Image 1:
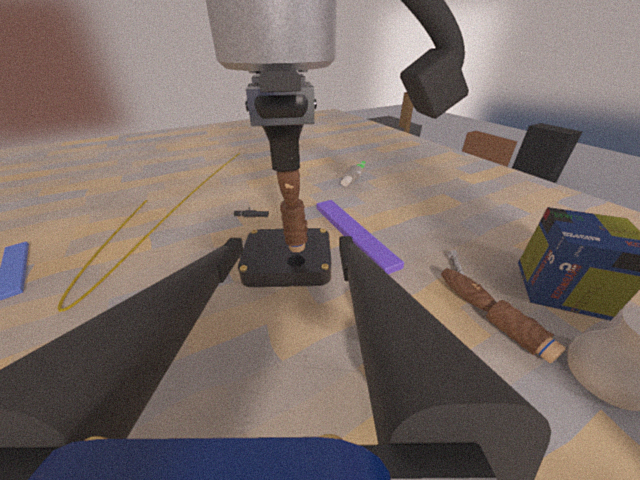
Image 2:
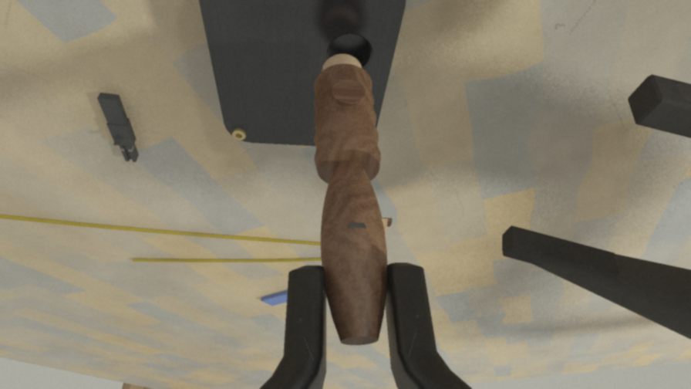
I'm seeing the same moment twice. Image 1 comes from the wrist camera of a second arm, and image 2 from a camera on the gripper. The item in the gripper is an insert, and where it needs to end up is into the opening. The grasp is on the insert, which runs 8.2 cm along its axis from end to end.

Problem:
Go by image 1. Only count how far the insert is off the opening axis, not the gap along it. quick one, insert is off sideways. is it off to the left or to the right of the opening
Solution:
to the right
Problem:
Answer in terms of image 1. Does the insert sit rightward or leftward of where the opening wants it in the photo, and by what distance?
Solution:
Rightward, 1.7 mm
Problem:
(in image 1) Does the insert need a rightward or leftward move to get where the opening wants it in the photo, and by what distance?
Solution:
Leftward, 1.7 mm
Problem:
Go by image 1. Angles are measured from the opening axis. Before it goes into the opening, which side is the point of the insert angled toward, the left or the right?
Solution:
It's angled toward the right.
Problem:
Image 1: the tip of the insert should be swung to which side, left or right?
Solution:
left
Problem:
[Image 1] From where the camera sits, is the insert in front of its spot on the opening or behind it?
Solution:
behind
